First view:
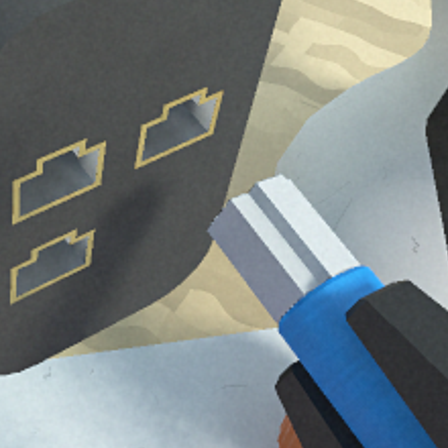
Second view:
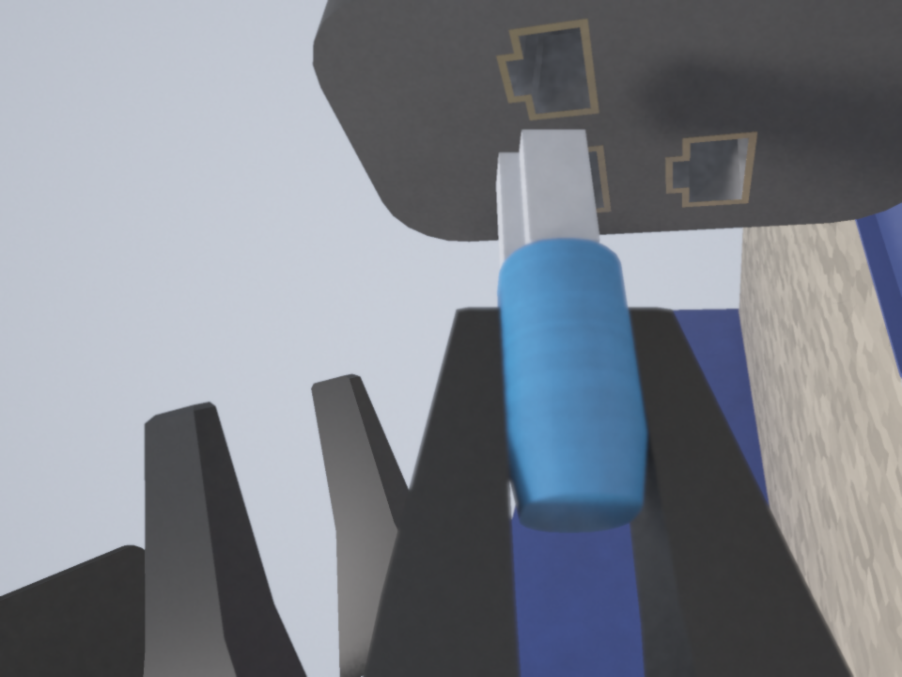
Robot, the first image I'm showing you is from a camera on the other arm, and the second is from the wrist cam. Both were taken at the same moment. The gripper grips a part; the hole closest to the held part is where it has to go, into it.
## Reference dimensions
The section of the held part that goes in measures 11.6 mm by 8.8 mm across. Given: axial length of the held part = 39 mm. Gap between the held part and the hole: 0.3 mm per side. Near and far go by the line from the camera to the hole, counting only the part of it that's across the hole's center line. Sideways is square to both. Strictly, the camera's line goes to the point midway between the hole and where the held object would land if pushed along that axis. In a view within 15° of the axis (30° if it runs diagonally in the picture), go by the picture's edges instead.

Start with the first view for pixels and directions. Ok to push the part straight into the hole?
Not yet. Tilt the part's back end 5 deg right and 7 deg towards the camera, pivoting on its tip. Twist it 16 deg counterclockwise, as seen from its back end. Then guide it straight in.
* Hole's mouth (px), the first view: [178, 129]
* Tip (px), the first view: [247, 203]
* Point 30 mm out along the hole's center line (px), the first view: [325, 286]
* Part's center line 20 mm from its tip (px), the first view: [346, 329]
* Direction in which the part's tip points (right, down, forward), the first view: [-0.51, -0.73, 0.46]
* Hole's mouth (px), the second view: [556, 73]
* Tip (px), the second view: [546, 167]
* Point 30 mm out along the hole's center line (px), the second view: [535, 278]
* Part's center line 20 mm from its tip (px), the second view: [560, 319]
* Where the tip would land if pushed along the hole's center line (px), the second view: [556, 73]
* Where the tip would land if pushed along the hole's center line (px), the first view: [179, 129]
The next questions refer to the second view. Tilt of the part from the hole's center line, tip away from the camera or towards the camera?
Away
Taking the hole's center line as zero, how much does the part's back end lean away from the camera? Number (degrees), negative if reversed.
-2
